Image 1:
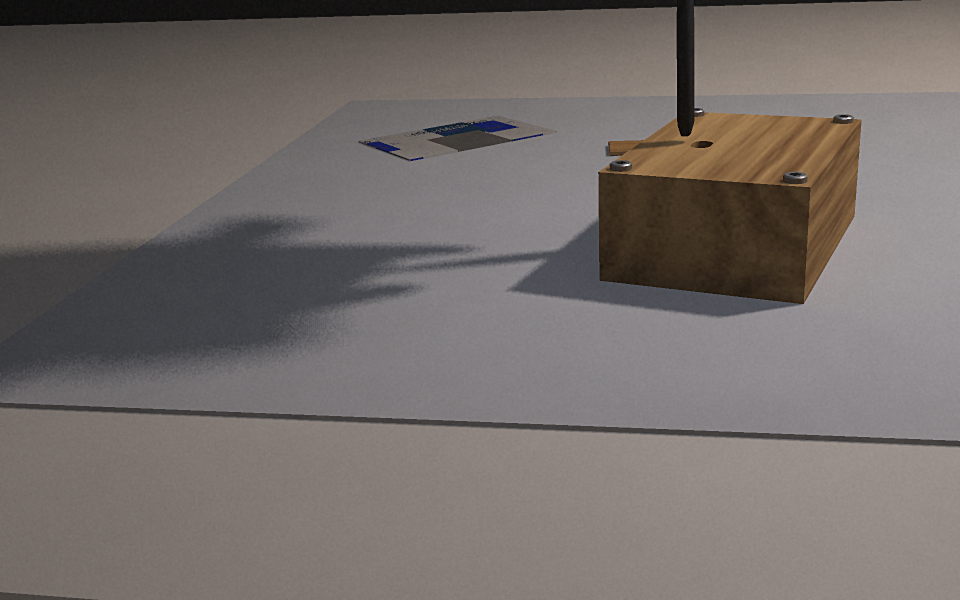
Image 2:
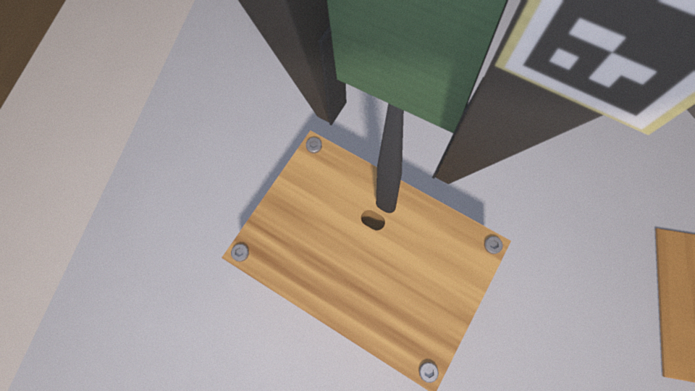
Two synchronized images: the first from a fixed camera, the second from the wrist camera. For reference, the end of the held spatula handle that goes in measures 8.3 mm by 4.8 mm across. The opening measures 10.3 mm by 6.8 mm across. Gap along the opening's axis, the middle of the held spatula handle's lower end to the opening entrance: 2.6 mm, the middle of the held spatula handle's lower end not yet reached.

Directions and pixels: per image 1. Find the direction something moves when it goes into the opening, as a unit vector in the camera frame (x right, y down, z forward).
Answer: [0.05, 0.93, 0.36]
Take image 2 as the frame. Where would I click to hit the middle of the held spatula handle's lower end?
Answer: [385, 208]
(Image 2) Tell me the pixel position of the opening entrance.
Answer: [373, 220]
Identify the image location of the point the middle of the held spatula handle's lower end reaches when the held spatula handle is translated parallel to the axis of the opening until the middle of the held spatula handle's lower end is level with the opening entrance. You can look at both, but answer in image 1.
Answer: [685, 142]
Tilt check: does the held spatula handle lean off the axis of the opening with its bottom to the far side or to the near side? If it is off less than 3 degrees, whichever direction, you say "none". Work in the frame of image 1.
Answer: none
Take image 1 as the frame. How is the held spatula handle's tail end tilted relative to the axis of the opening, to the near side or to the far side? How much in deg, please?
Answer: 2.3 degrees to the near side
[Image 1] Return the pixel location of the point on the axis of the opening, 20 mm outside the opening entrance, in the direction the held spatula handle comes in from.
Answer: [703, 85]
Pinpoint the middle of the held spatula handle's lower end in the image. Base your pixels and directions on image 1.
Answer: [685, 134]
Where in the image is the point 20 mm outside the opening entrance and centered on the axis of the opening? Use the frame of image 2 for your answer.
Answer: [375, 205]
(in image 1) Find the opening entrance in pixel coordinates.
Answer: [701, 144]
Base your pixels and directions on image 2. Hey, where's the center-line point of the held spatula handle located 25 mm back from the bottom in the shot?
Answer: [387, 185]
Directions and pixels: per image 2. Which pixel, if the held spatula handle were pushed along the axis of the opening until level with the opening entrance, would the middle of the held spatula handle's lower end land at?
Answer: [385, 210]
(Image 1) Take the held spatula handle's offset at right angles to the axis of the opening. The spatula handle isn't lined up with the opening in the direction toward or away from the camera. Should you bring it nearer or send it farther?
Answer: Nearer
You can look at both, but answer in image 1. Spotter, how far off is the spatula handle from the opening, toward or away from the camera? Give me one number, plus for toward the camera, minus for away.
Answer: -3.7 mm
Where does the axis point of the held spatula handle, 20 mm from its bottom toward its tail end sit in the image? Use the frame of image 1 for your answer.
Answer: [685, 76]
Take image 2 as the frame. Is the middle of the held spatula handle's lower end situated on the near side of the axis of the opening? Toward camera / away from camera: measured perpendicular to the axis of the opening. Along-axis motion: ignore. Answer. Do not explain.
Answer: no
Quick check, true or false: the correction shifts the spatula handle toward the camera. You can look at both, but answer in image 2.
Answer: True
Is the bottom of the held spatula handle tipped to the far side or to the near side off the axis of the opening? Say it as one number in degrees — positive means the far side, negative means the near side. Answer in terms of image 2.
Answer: -1.3
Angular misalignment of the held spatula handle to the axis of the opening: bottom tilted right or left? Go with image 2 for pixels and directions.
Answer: right
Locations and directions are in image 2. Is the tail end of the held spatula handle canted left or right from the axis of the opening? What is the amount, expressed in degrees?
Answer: 2.2 degrees left
